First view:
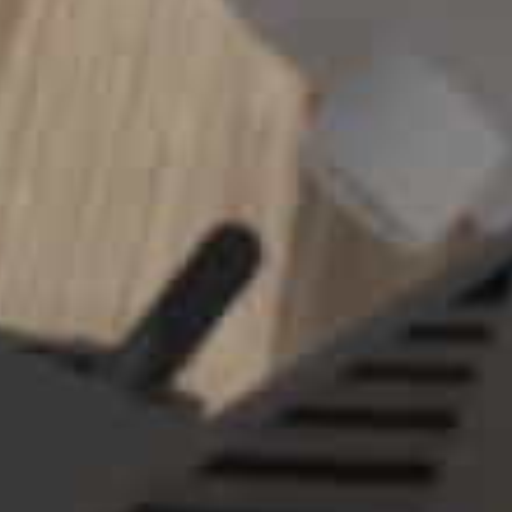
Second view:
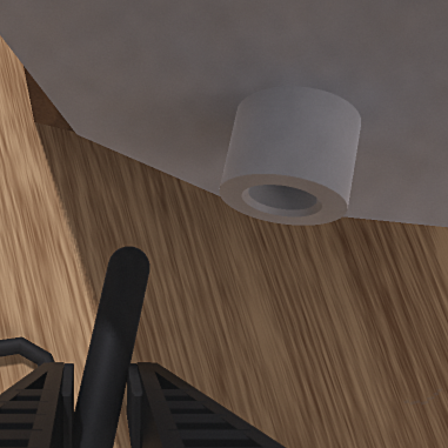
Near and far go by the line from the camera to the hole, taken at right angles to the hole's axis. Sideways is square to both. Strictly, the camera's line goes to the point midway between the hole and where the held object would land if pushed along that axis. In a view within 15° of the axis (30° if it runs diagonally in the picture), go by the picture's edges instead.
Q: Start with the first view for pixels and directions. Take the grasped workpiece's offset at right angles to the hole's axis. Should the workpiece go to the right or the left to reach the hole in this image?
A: The right
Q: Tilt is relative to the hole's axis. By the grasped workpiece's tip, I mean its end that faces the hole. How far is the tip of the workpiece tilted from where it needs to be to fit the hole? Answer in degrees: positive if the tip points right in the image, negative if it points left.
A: -2°
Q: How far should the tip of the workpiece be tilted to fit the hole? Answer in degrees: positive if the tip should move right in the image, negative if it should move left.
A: +2°
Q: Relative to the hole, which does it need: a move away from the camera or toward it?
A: toward
